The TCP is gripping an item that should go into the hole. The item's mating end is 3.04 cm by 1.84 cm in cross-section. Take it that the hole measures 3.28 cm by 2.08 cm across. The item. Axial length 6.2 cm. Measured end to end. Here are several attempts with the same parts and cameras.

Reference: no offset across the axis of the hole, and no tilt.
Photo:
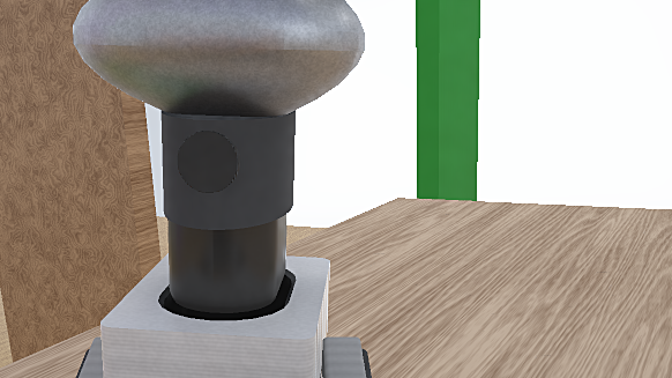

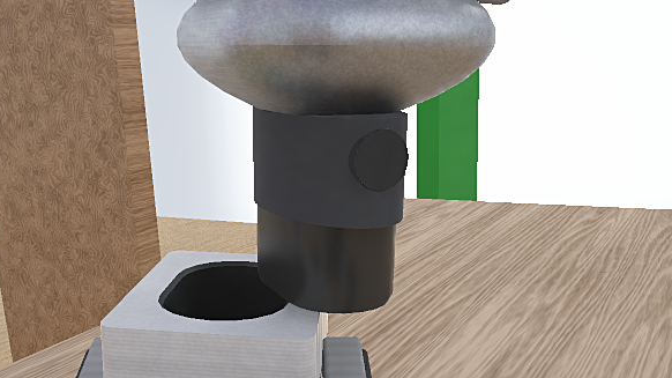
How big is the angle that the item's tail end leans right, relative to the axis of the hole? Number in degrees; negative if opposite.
-1.1
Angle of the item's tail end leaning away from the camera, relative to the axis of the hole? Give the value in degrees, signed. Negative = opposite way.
+0.5
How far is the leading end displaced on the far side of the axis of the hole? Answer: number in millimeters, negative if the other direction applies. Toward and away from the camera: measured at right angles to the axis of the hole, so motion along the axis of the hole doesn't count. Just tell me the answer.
-1
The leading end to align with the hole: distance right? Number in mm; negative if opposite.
-16
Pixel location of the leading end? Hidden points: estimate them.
(322, 287)

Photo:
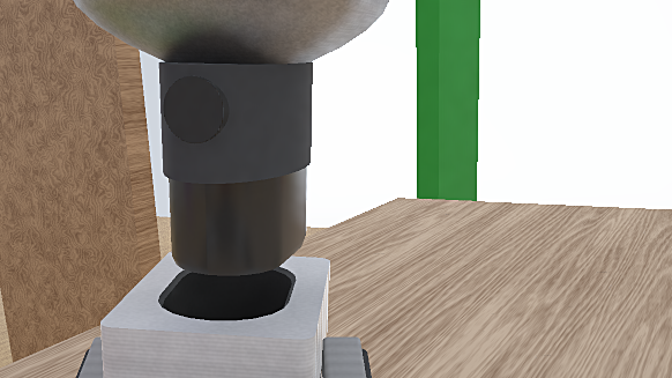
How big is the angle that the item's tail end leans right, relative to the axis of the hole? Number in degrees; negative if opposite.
-0.8
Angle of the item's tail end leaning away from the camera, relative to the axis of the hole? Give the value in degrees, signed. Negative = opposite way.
+0.1
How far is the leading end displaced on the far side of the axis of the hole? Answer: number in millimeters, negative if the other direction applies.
-5
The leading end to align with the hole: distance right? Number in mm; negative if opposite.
-2
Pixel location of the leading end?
(241, 251)

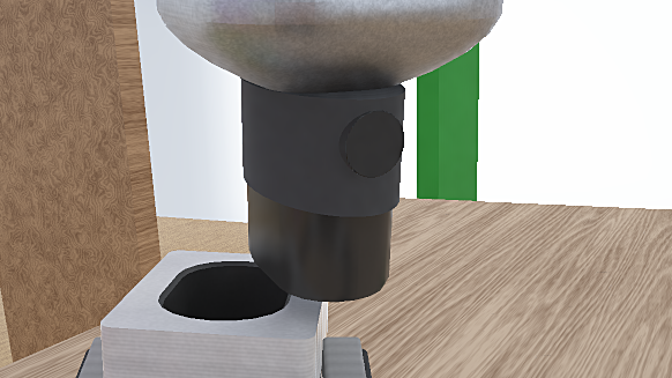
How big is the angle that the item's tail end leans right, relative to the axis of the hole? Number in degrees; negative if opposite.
-1.7
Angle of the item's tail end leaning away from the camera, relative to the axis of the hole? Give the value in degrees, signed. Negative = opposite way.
-5.4
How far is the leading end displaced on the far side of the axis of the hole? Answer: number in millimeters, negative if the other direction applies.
-6
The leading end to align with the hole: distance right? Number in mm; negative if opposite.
-15
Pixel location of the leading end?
(315, 267)

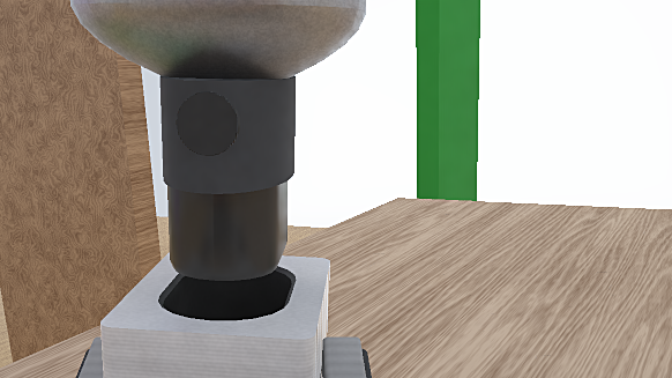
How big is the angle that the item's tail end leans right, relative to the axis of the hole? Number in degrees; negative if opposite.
-0.4
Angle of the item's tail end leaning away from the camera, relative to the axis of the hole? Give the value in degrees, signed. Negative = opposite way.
+0.1
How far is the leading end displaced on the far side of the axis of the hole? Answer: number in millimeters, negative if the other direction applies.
0
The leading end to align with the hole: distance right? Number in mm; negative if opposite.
0
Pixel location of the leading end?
(231, 256)

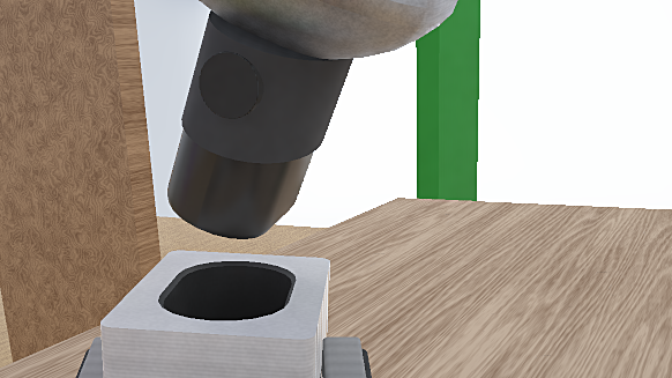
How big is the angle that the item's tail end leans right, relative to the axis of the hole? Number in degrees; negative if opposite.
+15.9
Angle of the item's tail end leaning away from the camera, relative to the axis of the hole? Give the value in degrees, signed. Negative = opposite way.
-14.9
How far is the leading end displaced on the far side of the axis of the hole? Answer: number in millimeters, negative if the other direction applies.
+2
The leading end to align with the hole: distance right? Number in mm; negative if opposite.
0
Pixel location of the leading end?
(233, 200)

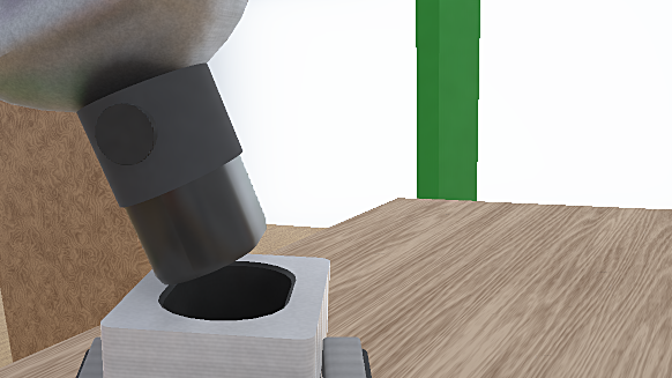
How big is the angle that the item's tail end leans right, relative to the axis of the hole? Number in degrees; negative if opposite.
-22.8
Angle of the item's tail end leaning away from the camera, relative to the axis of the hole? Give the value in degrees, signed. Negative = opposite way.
+4.5
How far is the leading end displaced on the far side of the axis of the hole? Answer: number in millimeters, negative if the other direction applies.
+2
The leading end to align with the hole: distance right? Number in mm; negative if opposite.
+2
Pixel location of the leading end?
(216, 253)

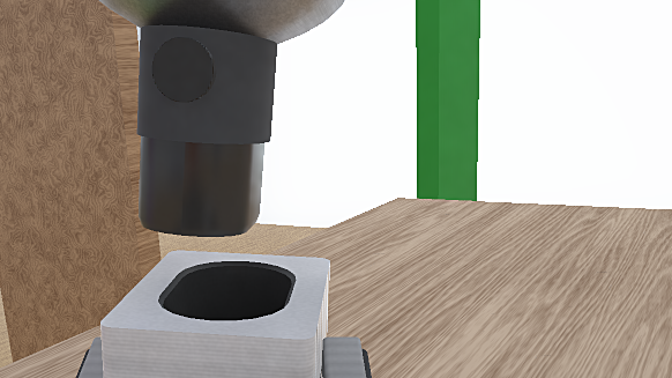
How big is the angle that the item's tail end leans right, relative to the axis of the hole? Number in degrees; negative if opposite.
+3.5
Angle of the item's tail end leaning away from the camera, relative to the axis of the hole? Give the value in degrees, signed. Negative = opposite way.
+3.8
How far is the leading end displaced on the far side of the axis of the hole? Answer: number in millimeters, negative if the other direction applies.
+1
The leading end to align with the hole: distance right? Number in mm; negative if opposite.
+5
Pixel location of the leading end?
(202, 222)
